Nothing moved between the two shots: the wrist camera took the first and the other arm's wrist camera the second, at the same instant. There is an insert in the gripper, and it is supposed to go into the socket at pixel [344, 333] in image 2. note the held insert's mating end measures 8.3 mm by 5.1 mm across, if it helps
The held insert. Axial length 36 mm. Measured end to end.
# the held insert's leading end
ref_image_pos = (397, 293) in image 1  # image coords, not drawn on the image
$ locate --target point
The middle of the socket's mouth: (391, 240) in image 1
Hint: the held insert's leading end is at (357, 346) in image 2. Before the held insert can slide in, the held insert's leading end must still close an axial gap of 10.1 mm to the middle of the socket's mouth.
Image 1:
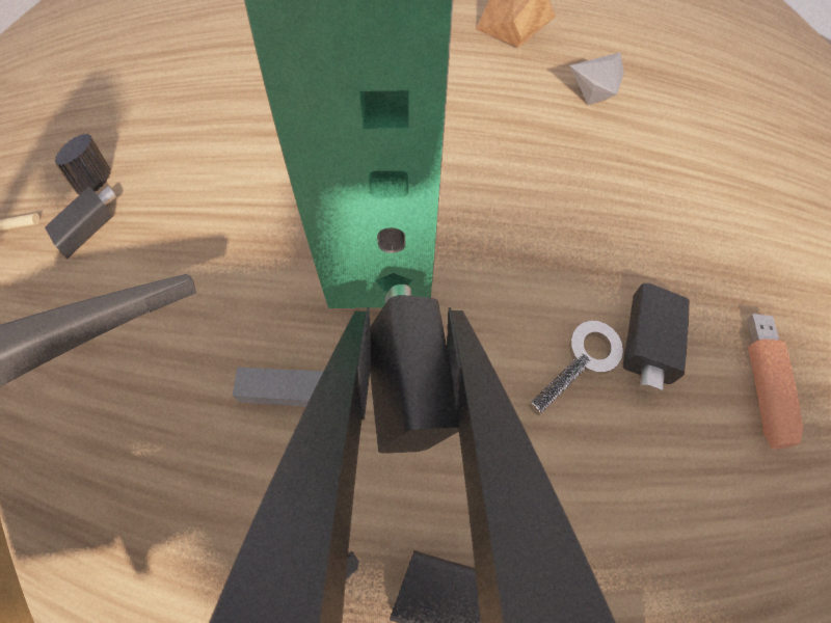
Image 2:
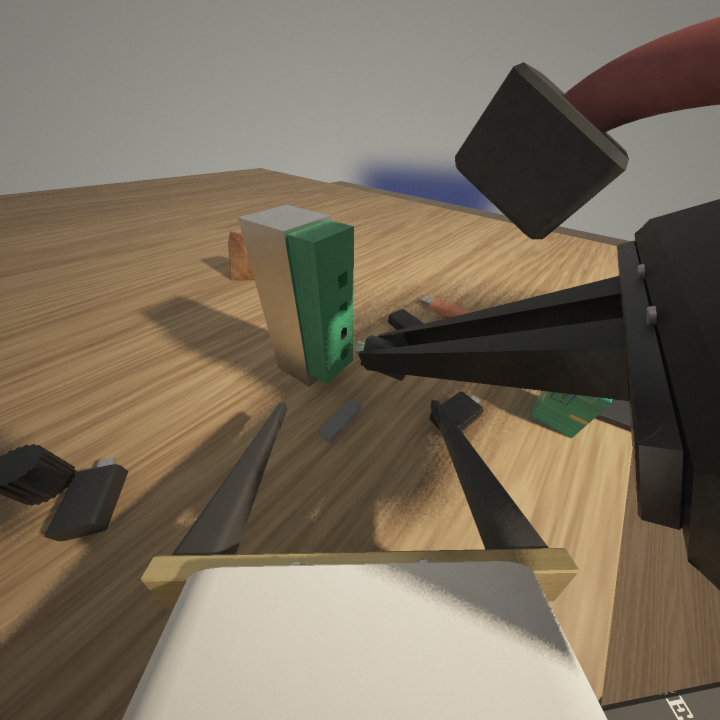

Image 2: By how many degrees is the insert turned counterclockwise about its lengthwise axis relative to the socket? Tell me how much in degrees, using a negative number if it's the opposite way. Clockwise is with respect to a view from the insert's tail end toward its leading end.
-23
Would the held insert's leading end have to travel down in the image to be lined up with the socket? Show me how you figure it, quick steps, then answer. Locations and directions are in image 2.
Leading end at (357, 346), socket at (344, 333)
Gap along the axis ≈ 10.1 mm
Pushed straight in, it lands at (345, 341)
Its miss has a component of 6.2 px down in the image
Scale that way ≈ 1.49 px/mm
Offset = 6.2 / 1.49 = 4.2 mm
So: no
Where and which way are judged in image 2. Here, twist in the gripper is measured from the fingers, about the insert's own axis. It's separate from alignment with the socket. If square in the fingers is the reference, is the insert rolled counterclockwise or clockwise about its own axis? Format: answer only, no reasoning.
clockwise
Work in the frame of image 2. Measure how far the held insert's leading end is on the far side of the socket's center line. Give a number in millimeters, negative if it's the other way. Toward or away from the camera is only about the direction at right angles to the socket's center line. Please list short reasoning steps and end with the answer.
Image 2: leading end at (357, 346), socket at (344, 333)
Image 1: leading end at (397, 293), socket at (391, 240)
Let g be the gap along the axis, d the offset away from image 2's camera, and s the offset downward in image 2
s ≈ 4.2 mm
In image 2 it looks 11.8 mm out along the axis: 0.87 g + 0.49 d - 0.01 s = 11.8
In image 1 it looks 1.7 mm across the axis (right is positive): 0.73 d - 0.68 s = 1.7
Solving: g = 10.1 mm, d = 6.2 mm
So: +6.2
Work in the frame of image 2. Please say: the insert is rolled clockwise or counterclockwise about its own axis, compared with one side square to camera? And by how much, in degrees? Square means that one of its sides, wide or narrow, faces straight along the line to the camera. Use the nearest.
Hard to tell from this view: somewhere between 6 degrees clockwise and 32 degrees counterclockwise. I'd look again from closer, or from another side.
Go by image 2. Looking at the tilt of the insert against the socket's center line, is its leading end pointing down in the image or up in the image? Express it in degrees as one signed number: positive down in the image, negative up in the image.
+5
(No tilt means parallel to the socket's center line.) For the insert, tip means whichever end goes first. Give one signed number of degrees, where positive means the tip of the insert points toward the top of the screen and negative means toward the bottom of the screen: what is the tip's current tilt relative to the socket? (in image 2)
-5
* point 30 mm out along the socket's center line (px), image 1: (389, 359)
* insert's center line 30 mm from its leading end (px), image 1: (414, 415)
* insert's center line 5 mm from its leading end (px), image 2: (364, 349)
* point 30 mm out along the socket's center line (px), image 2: (382, 351)
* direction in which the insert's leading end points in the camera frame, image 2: [-0.88, -0.34, 0.33]
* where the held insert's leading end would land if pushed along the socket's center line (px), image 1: (397, 258)
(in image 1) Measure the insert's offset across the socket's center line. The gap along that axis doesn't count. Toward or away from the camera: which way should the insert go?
Toward the camera
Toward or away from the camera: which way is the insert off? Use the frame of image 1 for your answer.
Away from the camera
